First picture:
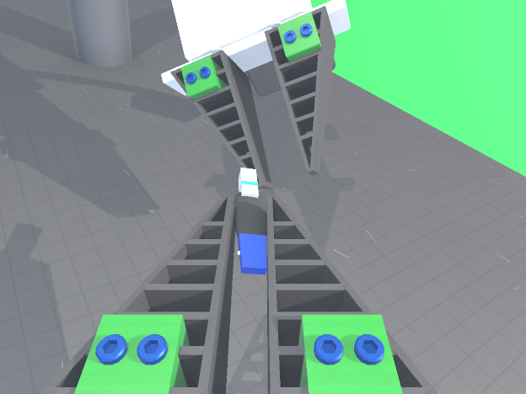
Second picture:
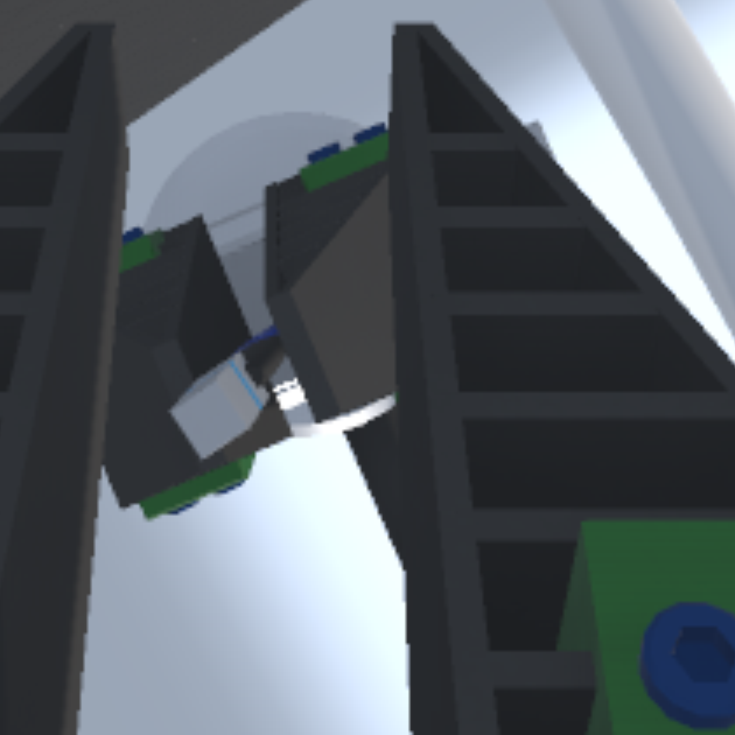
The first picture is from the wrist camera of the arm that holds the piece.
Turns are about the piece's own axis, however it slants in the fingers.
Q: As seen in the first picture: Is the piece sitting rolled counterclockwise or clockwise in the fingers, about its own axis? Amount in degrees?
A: clockwise, 12 degrees
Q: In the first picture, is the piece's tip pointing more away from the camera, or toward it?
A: away
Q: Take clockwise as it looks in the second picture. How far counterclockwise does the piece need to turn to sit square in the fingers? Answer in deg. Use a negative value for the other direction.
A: -12
